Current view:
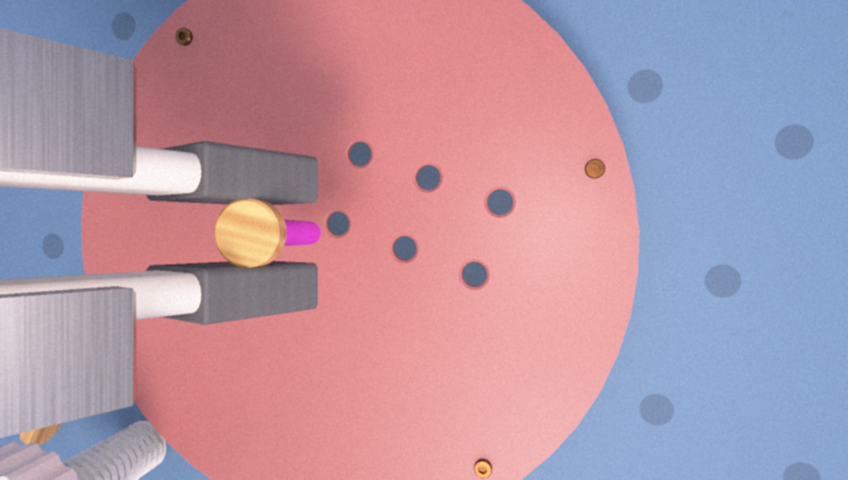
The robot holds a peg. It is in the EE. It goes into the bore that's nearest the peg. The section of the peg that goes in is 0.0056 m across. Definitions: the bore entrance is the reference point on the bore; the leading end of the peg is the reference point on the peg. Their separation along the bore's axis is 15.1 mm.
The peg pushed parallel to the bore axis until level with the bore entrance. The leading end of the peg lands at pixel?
(333, 229)
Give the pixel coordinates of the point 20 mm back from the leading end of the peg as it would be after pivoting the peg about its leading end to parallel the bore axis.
(267, 238)
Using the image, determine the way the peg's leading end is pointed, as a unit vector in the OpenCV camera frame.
[0.14, 0.00, 0.99]
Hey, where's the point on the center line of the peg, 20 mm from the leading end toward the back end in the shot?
(274, 232)
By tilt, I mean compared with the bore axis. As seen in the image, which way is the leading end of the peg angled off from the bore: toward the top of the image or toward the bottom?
bottom
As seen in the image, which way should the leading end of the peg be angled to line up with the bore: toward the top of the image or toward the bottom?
top
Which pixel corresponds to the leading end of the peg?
(309, 232)
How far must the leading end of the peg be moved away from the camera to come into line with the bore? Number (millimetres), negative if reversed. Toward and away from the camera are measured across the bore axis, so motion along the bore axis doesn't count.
-1.2
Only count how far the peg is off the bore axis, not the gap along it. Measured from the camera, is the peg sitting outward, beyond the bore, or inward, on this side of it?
Outward
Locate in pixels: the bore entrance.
(336, 223)
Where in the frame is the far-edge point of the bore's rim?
(325, 225)
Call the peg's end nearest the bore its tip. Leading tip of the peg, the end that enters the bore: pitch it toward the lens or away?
Toward the lens
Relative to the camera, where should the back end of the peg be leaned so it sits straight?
Away from the camera
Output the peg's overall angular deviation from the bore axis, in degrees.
5
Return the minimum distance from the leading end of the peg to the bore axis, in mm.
1.8
